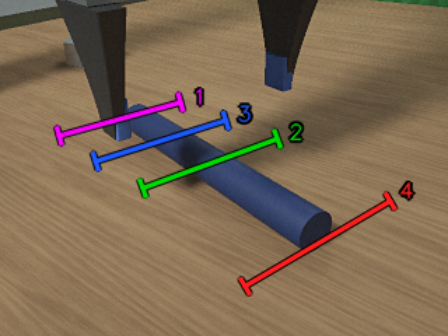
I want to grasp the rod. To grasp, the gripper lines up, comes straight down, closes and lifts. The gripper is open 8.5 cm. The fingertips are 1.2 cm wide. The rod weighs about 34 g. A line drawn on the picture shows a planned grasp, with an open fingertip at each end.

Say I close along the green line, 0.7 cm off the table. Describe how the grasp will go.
It's held firmly, and lifts cleanly.
